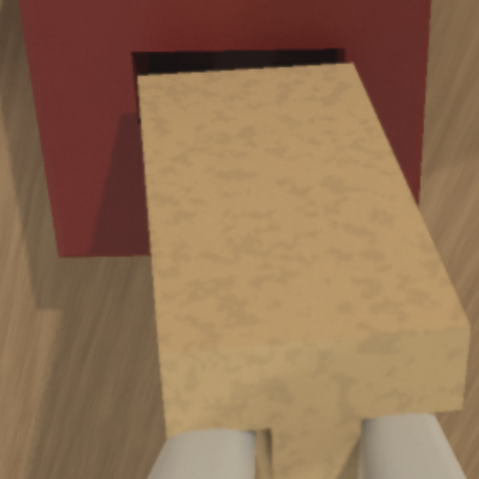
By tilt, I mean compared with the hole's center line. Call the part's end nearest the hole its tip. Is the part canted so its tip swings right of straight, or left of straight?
Left

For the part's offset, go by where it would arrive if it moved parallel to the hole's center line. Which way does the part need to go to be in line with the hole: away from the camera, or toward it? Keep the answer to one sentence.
It needs to go away from the camera.

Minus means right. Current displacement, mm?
-1.2 mm
